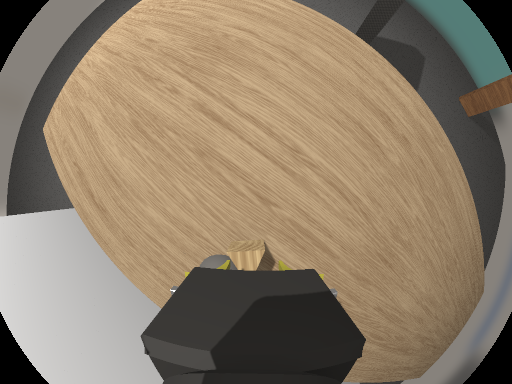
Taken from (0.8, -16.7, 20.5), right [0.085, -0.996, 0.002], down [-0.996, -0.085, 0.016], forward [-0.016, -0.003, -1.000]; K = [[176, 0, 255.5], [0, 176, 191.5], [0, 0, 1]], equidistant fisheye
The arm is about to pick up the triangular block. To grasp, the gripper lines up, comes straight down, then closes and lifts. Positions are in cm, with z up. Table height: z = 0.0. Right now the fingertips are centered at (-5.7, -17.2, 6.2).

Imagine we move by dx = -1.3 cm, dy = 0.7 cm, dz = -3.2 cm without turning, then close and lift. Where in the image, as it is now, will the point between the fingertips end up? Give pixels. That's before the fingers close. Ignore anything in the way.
(246, 262)

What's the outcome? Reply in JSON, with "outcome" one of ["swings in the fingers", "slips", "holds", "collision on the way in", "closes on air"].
{"outcome": "holds"}

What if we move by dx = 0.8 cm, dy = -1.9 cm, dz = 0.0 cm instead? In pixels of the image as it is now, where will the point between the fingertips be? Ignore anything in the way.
(276, 257)

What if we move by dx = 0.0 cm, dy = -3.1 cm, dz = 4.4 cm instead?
(301, 292)

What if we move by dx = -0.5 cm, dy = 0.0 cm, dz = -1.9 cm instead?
(254, 260)

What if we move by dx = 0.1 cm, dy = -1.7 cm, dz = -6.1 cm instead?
(269, 243)

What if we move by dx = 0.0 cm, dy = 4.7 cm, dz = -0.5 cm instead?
(203, 255)

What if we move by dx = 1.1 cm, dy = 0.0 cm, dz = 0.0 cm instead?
(255, 252)

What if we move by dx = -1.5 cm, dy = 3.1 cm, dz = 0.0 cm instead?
(219, 274)
